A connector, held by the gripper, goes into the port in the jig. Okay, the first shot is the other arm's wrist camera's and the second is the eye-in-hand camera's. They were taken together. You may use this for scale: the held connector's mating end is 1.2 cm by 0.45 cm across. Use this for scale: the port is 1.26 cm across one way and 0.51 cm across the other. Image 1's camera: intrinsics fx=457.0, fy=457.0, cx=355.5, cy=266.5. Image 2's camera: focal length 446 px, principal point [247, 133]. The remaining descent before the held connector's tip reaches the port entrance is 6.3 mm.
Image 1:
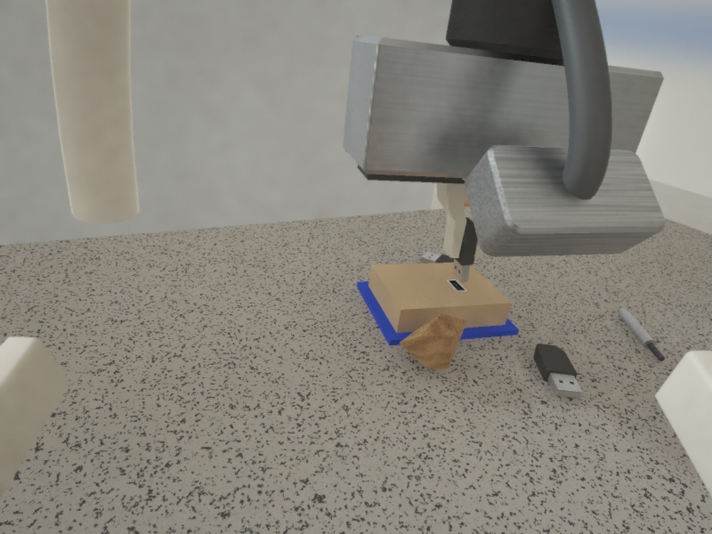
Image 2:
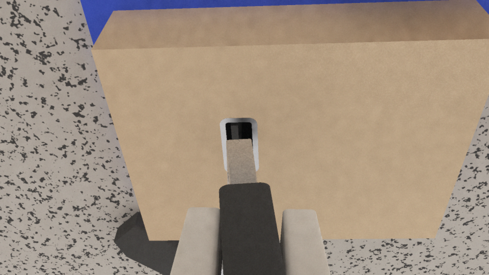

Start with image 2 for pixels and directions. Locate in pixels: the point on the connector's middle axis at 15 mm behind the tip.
[245, 228]

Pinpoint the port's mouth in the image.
[240, 146]

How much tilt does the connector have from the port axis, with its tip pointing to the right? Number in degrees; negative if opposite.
-6.3

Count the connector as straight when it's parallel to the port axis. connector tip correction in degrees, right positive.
6.3

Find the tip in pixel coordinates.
[238, 162]

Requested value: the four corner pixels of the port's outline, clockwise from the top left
[225, 122], [251, 121], [253, 169], [229, 169]

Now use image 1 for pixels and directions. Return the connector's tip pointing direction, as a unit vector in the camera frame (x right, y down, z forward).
[0.00, 0.88, 0.47]

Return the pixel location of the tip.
[460, 277]

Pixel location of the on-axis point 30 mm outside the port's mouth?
[467, 239]

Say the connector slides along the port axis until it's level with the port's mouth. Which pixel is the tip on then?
[457, 286]

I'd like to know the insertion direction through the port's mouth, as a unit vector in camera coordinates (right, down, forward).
[-0.11, 0.89, 0.44]

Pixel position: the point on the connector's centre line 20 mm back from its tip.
[463, 247]

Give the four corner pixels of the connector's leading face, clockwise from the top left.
[452, 273], [459, 272], [467, 282], [460, 282]

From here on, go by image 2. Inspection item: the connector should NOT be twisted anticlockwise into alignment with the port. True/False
False

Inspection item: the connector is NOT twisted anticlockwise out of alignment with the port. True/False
True

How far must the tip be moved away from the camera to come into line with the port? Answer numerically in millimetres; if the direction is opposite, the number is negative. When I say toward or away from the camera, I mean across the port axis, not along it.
2

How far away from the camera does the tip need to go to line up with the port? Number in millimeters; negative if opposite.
2

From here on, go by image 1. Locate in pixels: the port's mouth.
[456, 285]

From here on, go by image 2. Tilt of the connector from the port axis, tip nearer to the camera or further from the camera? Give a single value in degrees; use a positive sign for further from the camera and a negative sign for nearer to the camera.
0.3

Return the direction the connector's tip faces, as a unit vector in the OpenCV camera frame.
[-0.09, -0.64, 0.76]

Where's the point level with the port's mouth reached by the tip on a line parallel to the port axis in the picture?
[240, 140]

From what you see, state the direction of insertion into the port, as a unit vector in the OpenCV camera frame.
[0.02, -0.65, 0.76]

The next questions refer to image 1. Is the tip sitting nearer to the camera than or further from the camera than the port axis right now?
nearer

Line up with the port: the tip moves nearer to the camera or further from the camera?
further
